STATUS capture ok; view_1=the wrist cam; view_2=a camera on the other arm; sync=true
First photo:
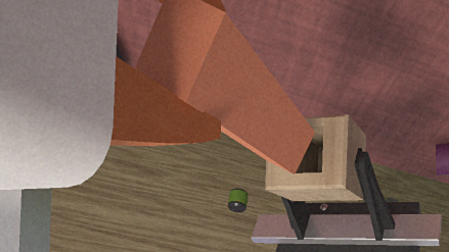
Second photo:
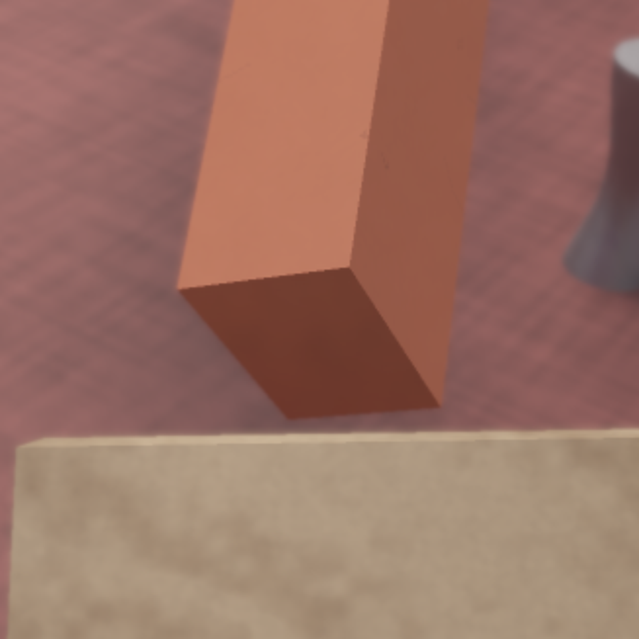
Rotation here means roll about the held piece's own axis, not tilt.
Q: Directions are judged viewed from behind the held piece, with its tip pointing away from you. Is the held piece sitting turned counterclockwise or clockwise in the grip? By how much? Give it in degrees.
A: Clockwise, 25°

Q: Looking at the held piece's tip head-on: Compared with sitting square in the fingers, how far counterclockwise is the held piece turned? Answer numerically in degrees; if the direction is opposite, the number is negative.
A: 25

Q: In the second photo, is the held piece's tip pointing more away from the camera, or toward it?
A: Toward

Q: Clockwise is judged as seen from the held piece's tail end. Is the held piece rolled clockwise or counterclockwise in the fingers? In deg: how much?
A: Clockwise, 25°
